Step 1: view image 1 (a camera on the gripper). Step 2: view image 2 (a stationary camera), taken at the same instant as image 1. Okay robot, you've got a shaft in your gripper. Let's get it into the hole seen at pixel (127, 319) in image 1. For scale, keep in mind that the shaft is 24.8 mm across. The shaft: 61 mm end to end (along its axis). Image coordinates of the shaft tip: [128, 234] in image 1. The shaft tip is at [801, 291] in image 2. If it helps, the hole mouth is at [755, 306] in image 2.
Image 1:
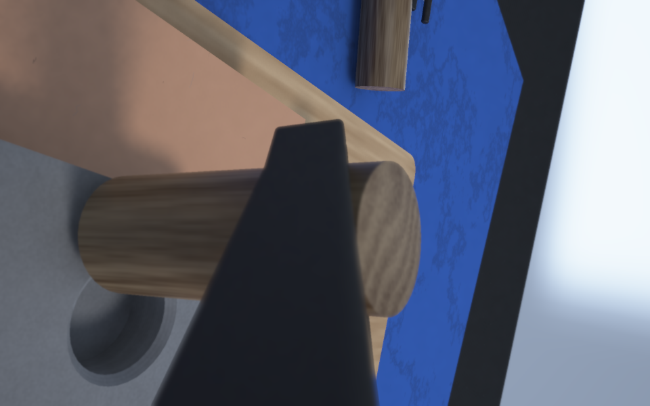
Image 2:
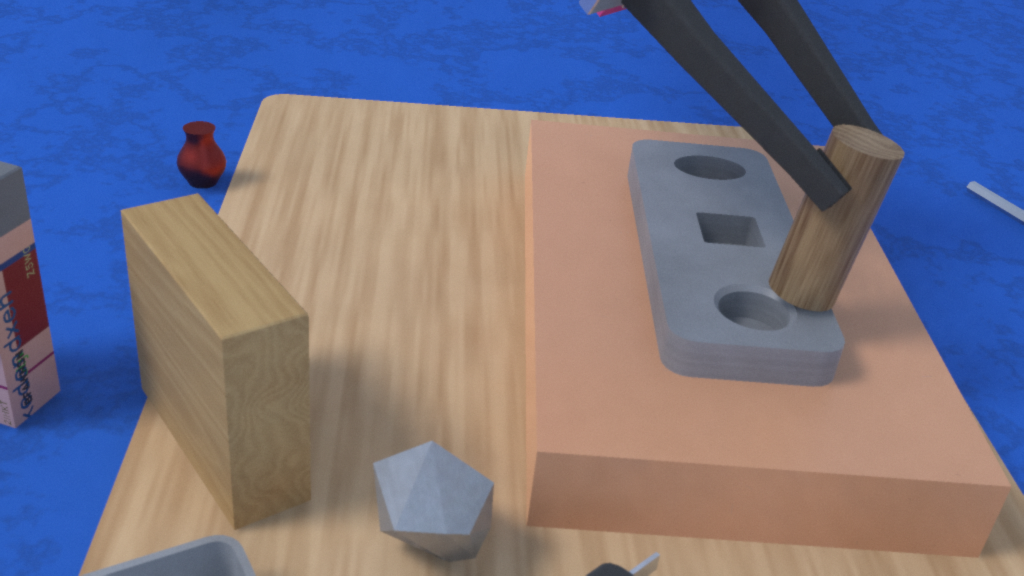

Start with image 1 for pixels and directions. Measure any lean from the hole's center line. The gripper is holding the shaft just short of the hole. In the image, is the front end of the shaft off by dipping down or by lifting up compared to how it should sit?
down
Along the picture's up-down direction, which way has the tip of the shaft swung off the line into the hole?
Downward
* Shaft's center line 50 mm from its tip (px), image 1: [334, 237]
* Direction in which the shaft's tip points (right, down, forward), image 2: [-0.23, 0.82, 0.52]
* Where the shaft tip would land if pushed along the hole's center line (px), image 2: [799, 297]
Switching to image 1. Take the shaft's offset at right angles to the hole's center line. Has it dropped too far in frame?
No
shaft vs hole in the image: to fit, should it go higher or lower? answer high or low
low
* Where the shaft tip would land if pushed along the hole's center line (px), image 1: [120, 232]
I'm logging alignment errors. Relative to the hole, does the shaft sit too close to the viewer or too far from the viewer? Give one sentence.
It sits too close to the viewer.
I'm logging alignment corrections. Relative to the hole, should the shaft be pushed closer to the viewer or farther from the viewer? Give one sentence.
It should be pushed farther from the viewer.
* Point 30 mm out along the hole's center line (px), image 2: [774, 233]
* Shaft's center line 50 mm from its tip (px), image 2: [855, 169]
